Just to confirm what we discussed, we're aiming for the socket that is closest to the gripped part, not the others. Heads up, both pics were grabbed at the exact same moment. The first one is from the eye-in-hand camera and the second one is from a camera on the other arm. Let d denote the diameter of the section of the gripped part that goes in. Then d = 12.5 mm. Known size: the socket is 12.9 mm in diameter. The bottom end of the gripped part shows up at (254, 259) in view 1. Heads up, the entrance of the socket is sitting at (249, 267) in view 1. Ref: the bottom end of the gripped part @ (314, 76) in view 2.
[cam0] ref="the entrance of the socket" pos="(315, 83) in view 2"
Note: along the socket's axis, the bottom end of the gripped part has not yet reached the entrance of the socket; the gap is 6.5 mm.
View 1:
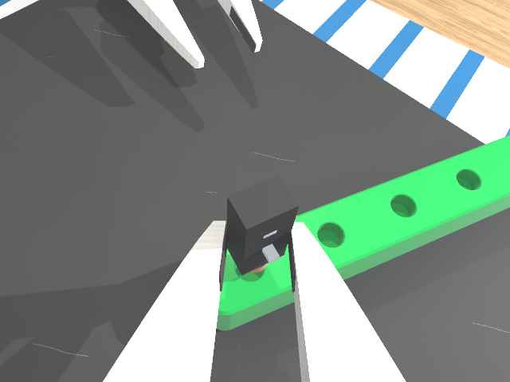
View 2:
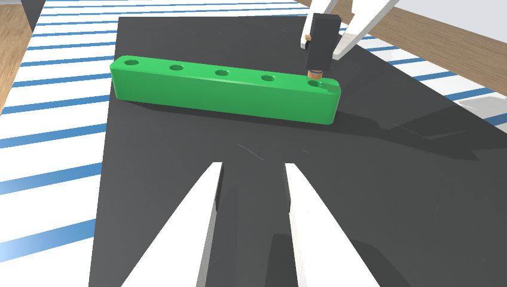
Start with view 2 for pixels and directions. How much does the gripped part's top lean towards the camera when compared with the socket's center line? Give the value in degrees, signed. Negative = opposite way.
1.6

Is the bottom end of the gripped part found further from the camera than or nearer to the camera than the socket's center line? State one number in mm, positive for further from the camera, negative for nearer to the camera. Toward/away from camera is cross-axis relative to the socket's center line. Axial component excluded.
-0.7

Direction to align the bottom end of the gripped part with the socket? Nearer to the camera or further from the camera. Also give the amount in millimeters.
0.7 mm further
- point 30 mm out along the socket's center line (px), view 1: (254, 240)
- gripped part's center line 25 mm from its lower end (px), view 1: (257, 234)
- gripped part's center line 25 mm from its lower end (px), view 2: (320, 48)
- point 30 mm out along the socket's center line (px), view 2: (322, 50)
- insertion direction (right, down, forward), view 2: [-0.07, 0.80, 0.60]
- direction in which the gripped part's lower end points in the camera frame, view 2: [-0.07, 0.78, 0.62]
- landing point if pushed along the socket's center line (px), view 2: (313, 83)
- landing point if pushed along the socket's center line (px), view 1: (253, 264)
